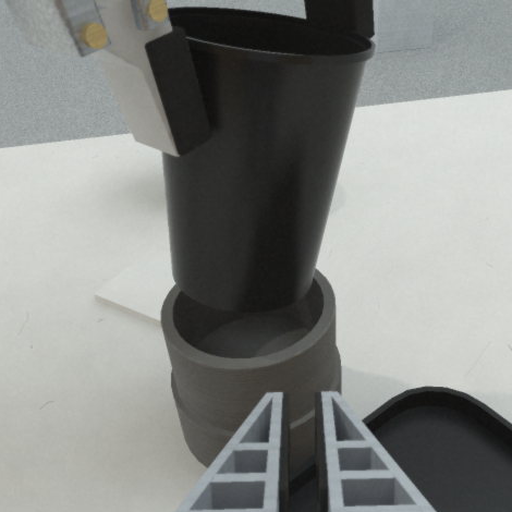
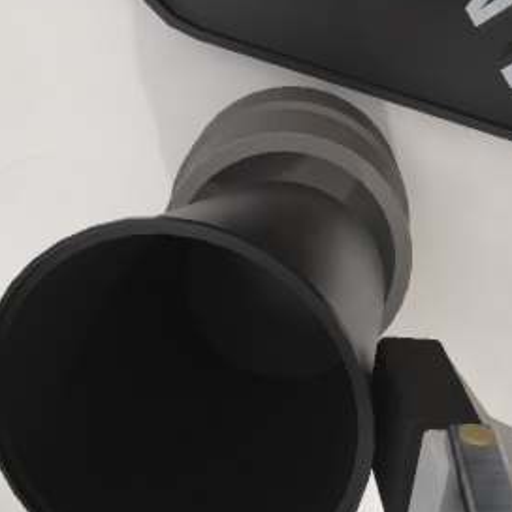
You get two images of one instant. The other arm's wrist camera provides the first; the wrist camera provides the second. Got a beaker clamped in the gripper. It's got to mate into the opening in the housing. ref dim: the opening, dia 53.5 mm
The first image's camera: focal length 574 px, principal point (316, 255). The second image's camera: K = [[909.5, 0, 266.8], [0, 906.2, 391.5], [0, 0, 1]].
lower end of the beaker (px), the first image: (243, 271)
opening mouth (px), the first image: (248, 302)
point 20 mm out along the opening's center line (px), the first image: (243, 257)
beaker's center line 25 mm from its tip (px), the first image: (248, 205)
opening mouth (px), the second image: (283, 263)
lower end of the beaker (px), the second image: (280, 285)
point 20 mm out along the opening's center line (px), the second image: (280, 291)
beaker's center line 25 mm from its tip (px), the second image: (254, 318)
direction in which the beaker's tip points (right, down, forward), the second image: [0.23, -0.37, 0.90]
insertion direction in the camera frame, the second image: [0.05, -0.44, 0.89]
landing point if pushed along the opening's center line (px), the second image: (283, 265)
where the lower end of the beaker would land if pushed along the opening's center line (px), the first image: (247, 301)
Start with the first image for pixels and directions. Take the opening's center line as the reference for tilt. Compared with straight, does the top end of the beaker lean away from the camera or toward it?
away
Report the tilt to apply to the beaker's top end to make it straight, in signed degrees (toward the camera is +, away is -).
+5°
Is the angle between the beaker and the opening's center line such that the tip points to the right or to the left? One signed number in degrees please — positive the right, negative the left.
-10
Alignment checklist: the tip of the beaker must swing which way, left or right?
right
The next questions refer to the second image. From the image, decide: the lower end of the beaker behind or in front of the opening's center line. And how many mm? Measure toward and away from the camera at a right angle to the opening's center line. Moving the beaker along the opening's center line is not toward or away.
0.7 mm behind
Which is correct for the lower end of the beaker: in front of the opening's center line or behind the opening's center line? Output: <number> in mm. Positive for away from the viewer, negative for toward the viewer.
0.7
